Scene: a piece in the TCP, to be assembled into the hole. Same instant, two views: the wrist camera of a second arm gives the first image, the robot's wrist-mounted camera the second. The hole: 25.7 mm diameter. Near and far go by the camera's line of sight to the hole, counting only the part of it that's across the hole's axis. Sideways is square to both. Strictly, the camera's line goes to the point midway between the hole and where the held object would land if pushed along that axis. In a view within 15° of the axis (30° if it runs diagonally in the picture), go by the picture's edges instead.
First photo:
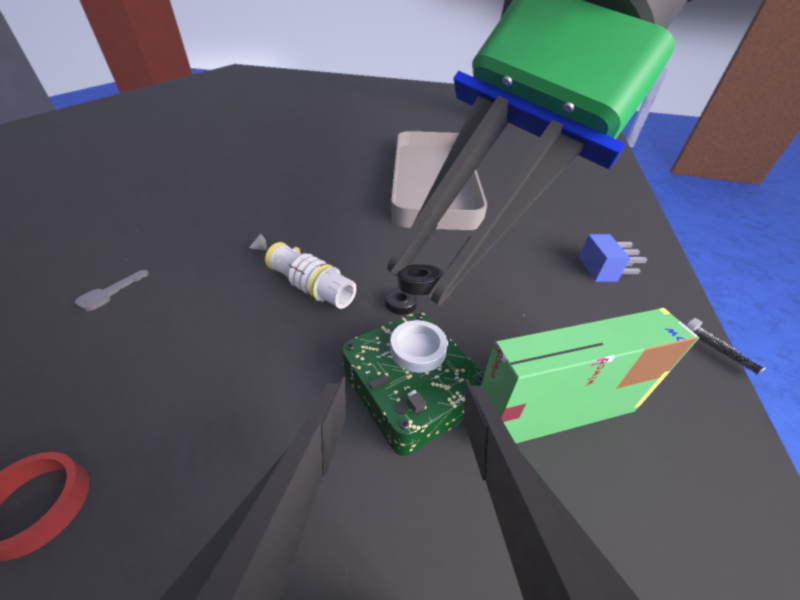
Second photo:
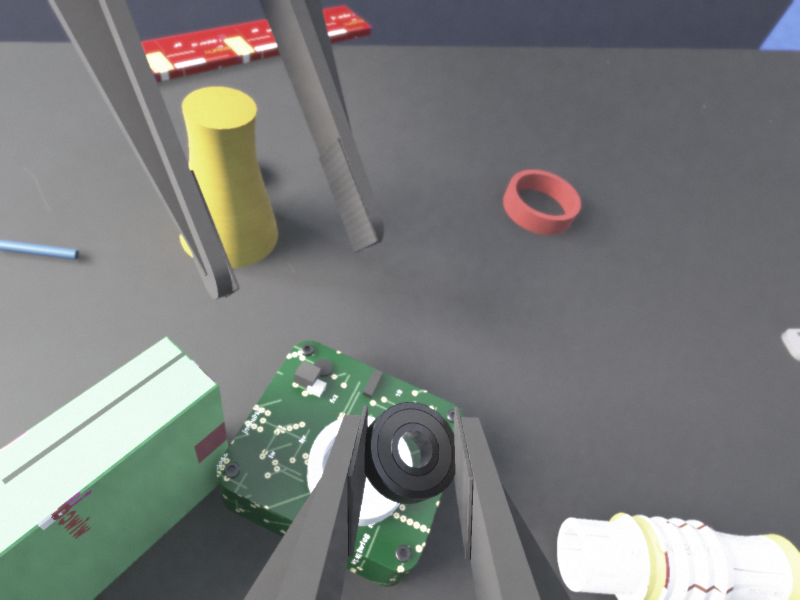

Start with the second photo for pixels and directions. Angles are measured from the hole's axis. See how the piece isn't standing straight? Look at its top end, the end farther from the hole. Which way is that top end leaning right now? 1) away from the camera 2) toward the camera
2
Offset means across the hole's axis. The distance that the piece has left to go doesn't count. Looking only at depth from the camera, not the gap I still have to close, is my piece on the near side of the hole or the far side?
It's on the near side.
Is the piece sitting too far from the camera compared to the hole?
No
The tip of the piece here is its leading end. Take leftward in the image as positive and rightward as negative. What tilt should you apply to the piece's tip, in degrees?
-13°
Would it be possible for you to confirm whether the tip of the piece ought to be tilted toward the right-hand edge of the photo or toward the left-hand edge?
It ought to be tilted toward the right-hand edge.
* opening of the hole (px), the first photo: (418,340)
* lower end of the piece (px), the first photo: (420,284)
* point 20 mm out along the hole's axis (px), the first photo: (421,316)
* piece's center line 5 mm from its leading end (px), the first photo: (420,276)
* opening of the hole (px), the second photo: (361,463)
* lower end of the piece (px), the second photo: (404,455)
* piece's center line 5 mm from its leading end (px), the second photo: (411,450)
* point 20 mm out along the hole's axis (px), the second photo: (370,439)
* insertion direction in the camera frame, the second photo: [-0.18, 0.61, 0.77]
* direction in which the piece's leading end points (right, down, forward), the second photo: [-0.36, 0.46, 0.81]
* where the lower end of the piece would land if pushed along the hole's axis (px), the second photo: (384,494)
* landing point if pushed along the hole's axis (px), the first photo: (416,325)
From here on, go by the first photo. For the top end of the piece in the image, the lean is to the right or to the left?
left
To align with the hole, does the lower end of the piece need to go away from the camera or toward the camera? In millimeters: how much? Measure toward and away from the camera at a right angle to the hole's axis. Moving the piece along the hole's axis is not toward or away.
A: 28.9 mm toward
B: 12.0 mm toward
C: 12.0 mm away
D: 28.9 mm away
B
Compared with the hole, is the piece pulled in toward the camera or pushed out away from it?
Pushed out
